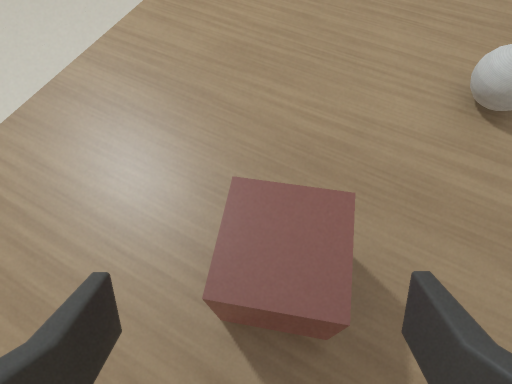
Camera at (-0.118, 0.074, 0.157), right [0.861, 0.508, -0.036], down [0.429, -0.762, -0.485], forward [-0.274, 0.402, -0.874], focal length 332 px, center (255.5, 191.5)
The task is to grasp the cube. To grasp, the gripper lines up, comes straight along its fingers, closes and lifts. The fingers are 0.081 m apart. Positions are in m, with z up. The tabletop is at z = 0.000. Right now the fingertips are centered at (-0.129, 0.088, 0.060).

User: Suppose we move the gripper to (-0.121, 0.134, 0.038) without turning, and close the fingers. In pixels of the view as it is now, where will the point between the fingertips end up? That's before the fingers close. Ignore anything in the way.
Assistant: (338, 218)

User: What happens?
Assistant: A finger hits the cube on the way in.

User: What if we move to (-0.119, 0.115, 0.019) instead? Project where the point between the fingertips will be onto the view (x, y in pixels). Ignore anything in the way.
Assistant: (315, 277)

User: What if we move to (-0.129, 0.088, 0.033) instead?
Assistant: (261, 319)

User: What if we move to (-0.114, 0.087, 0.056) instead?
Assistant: (304, 339)

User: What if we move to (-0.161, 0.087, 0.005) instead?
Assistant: (199, 292)

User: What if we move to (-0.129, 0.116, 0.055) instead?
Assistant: (302, 230)
